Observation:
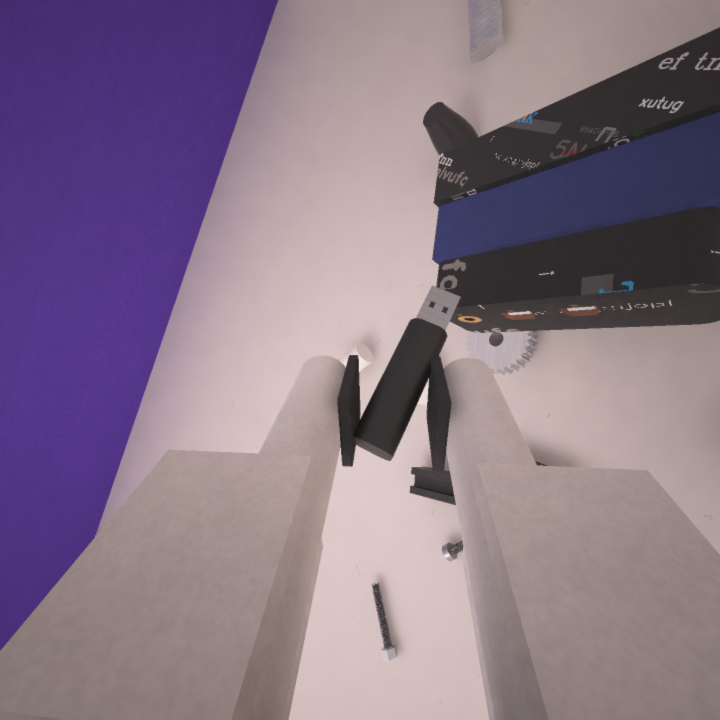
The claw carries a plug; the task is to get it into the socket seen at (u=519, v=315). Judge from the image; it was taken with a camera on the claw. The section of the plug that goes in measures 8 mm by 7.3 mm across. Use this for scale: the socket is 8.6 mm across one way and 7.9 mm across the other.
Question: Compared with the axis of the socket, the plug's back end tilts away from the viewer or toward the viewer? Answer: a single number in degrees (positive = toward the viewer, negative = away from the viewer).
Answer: 19
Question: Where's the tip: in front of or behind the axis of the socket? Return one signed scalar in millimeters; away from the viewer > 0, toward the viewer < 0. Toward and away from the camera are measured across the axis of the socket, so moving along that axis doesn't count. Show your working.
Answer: Tip at [443, 297], socket at [519, 315]
Gap along the axis ≈ 2.1 mm
Pushed straight in, it lands at [444, 290]
Its miss has a component of 21.8 px toward the viewer
Scale that way ≈ 1.08 px/mm
Offset = 21.8 / 1.08 = 20.2 mm
Answer: -20.2
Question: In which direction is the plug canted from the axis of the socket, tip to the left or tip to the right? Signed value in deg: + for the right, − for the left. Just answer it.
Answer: 13
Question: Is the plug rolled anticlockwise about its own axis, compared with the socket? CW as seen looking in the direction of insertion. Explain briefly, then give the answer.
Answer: Across its tip, its midline runs from [430, 292] to [457, 303]
Matched to the socket, that would run from [431, 298] to [456, 297]
So it's rolled about 39° clockwise
Answer: no
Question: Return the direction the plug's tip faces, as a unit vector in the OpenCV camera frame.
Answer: [0.45, -0.83, 0.34]
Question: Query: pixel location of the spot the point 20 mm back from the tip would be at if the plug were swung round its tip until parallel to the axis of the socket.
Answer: [434, 370]
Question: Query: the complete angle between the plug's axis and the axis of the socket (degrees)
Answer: 23
